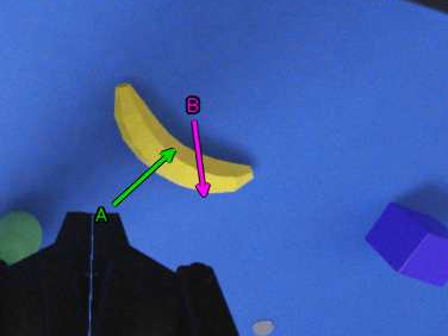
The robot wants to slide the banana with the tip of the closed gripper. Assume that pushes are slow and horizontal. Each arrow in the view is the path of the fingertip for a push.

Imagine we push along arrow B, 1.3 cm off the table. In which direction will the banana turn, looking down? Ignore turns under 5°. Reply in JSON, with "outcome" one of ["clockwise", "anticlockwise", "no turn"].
{"outcome": "clockwise"}
